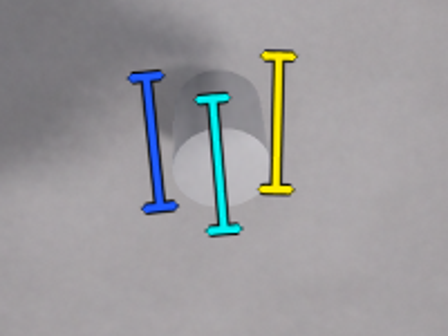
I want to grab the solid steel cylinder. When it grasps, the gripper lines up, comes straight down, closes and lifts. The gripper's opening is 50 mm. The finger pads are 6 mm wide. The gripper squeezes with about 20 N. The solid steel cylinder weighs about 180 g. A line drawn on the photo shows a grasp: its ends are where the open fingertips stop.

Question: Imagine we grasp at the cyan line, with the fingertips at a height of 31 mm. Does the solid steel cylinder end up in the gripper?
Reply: Yes.
